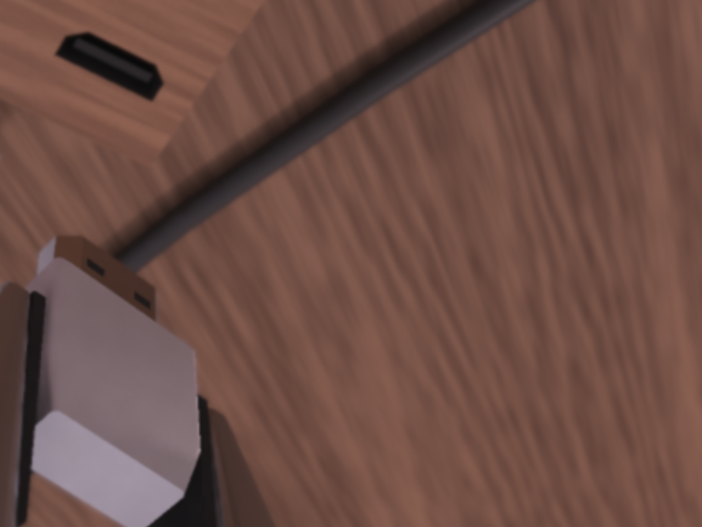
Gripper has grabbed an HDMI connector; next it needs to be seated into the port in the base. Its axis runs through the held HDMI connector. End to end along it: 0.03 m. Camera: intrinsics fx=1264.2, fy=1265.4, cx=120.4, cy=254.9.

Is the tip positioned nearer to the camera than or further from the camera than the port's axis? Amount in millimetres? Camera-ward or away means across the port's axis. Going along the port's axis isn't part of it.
Further, 0.2 mm

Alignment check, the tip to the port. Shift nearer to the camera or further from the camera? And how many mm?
Nearer, 0.2 mm

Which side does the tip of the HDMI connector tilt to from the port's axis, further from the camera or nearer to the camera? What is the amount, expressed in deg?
Further, 4°

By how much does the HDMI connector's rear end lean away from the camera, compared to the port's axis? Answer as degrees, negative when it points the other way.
-4

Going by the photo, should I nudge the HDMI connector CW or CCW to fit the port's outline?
Nudge it 12° CCW.

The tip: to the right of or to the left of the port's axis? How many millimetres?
Left, 0.2 mm

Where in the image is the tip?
[105, 274]

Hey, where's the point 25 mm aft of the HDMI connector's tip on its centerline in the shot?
[99, 435]

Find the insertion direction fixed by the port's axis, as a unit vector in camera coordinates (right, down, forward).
[0.01, -0.62, 0.79]

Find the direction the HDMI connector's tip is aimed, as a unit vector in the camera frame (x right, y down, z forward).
[0.01, -0.56, 0.83]

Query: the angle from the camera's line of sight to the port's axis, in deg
30°

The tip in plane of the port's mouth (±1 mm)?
No

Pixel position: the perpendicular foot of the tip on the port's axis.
[107, 272]

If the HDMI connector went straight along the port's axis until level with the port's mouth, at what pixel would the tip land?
[111, 65]
